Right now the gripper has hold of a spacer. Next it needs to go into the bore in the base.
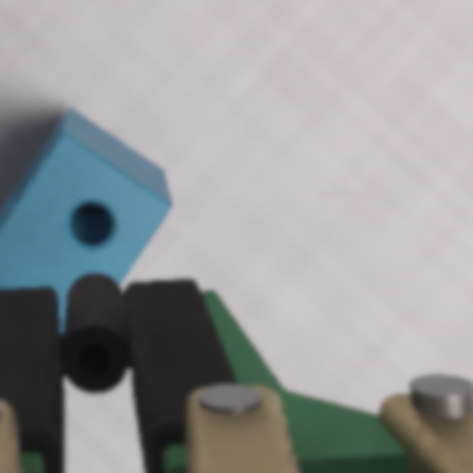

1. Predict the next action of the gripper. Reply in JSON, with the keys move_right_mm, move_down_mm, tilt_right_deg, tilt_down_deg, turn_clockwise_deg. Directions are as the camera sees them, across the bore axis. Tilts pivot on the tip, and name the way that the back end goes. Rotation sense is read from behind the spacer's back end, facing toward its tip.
{"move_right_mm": -1.5, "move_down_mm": 3.6, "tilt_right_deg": 0, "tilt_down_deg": -1, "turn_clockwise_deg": 0}
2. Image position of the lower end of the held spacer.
(95, 302)
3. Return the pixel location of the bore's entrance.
(91, 224)
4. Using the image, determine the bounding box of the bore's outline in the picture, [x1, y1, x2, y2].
[69, 202, 113, 247]
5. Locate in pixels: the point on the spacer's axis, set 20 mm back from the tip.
(94, 358)
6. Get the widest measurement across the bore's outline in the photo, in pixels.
45 px
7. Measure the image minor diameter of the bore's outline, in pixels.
43 px
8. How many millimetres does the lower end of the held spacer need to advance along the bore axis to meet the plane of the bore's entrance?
Hard to tell from nearly end-on: roughly 46 to 68 mm. A side view would help.
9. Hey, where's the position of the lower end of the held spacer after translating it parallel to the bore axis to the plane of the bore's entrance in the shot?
(100, 202)
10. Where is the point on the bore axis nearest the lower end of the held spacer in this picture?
(82, 333)
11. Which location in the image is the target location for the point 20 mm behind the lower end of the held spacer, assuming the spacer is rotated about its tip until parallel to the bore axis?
(93, 356)
